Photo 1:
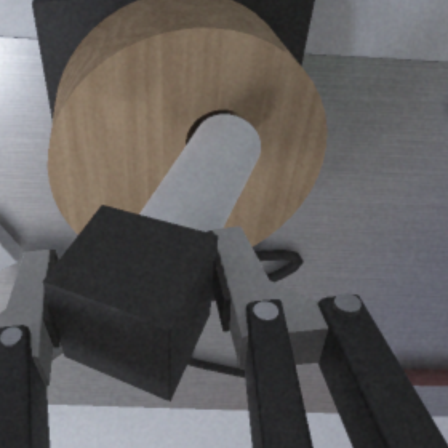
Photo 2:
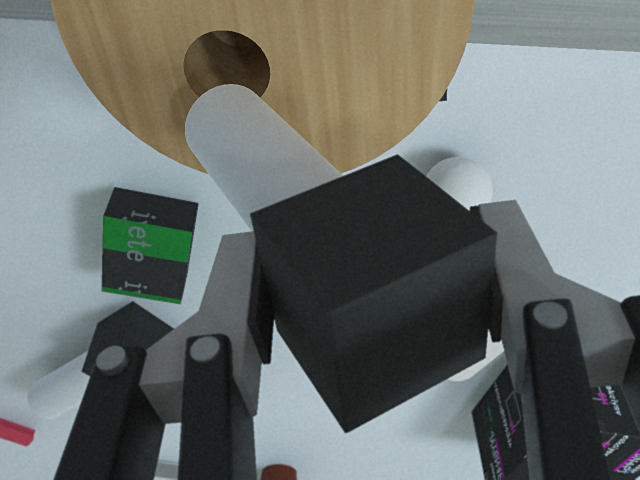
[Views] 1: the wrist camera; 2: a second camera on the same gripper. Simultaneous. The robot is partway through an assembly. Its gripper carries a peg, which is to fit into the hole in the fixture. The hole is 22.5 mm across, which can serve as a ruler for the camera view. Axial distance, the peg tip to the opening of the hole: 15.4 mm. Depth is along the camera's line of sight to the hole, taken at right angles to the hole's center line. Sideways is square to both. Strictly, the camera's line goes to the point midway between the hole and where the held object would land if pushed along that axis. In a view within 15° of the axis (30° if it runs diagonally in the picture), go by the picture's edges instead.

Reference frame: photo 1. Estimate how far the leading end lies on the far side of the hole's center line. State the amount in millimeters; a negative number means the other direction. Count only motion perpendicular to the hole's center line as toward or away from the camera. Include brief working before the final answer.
Photo 1: leading end at [227, 144], hole at [217, 139]
Photo 2: leading end at [226, 125], hole at [227, 71]
Let g be the gap along the axis, d the offset away from photo 1's camera, and s the offset to the right in photo 1
s ≈ 2.2 mm
In photo 1 it looks 2.9 mm out along the axis: 0.53 g + 0.85 d - 0.01 s = 2.9
In photo 2 it looks 12.8 mm out along the axis: 0.49 g - 0.62 d + 0.61 s = 12.8
Solving: g = 15.5 mm, d = -6.2 mm
Answer: -6.2
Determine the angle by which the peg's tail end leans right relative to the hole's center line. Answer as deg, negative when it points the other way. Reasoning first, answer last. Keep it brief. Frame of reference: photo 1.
Leading end at [227, 144]
50 mm back along its center line: [166, 246]
If it were straight, that would be at [267, 249]
The difference has a component of 93.5 px left
At about 4.05 px/mm, that's 93.5 / 4.05 = 23.1 mm
Its tail end leans asin(23.1 / 50) = 28° that way, so its leading end points right
Answer: -28
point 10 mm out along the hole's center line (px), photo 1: [222, 153]
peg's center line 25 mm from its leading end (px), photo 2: [267, 171]
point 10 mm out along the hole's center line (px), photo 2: [222, 91]
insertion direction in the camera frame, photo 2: [0.00, -0.69, 0.73]
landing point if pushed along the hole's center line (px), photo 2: [233, 93]
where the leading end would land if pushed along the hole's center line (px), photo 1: [218, 122]
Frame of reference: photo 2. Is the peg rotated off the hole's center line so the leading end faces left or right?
left
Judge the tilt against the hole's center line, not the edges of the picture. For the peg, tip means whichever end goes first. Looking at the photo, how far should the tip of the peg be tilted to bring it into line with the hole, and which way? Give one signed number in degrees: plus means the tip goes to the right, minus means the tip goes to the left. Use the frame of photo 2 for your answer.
25°
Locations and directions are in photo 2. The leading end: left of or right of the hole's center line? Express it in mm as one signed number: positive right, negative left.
2.7
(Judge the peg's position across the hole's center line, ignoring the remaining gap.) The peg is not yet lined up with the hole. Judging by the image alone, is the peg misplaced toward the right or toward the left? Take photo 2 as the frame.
Toward the right
